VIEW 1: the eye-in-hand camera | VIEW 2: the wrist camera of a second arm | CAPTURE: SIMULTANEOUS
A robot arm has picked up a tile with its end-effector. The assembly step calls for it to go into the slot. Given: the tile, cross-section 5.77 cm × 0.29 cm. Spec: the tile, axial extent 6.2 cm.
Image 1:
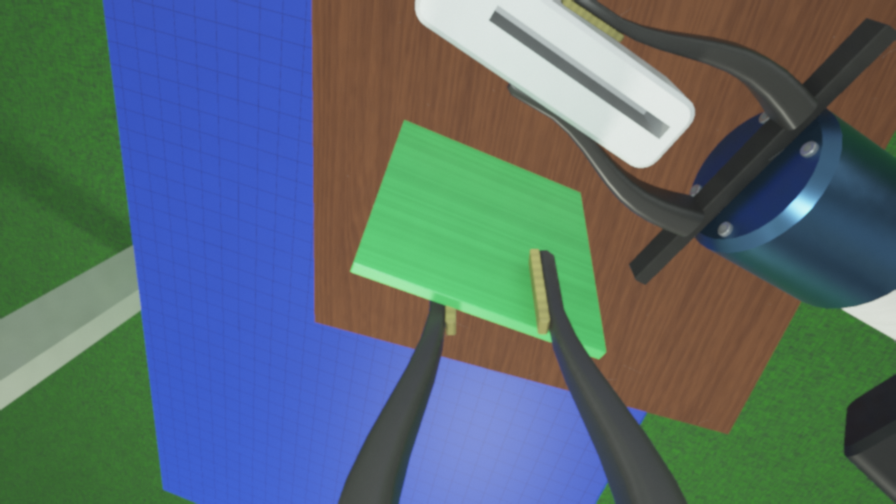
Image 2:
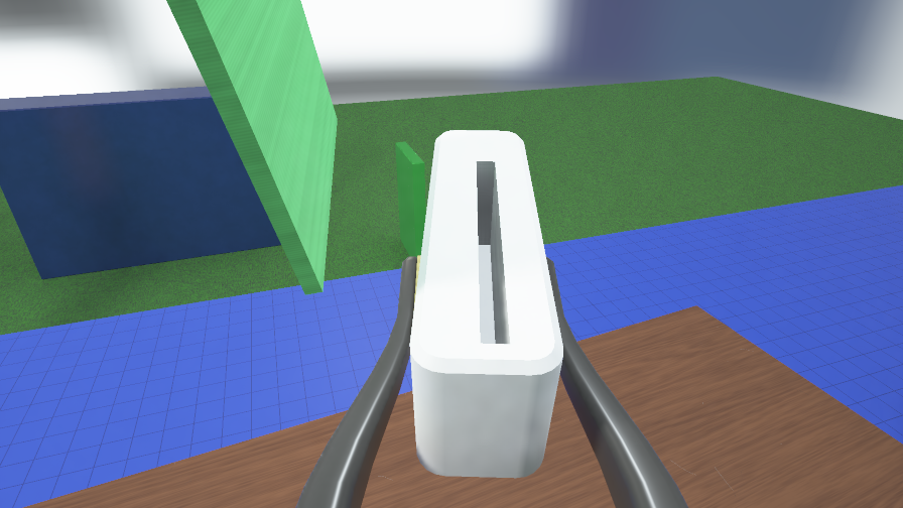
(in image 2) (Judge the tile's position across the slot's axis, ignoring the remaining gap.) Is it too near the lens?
No
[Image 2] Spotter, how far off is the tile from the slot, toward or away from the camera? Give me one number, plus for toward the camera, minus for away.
-11.2 mm
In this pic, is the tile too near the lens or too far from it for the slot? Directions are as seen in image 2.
Too far
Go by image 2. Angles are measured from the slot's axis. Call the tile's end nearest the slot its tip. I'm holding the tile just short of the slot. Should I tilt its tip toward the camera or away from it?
Toward the camera.
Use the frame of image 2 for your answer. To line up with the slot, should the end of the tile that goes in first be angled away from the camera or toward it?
toward
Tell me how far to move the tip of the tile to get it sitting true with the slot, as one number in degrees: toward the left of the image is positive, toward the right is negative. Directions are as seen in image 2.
8°
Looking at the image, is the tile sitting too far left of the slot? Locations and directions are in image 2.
Yes
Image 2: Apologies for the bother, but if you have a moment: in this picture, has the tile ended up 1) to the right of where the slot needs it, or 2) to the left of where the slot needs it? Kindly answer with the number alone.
2
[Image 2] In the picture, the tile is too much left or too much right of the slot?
Too much left
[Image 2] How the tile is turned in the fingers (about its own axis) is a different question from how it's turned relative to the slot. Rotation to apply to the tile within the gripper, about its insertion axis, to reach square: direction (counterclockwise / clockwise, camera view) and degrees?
counterclockwise, 24°
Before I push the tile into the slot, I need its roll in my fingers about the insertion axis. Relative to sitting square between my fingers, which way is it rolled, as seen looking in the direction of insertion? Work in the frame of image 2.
Clockwise
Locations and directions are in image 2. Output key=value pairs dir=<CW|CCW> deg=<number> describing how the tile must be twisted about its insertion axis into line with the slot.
dir=CW deg=8
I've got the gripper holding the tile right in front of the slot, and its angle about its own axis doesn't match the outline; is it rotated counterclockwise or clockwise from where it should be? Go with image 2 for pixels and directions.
It's rotated 8° counterclockwise from where it should be.
